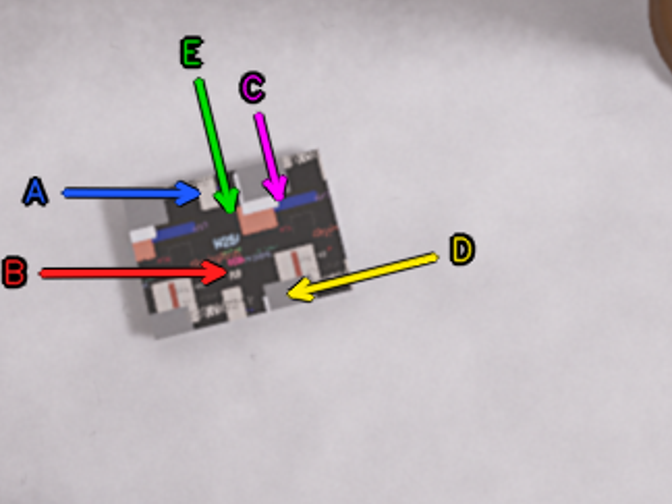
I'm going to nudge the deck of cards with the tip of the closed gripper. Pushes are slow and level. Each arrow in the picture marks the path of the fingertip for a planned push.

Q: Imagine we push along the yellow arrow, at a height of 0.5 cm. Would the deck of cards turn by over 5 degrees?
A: Yes.
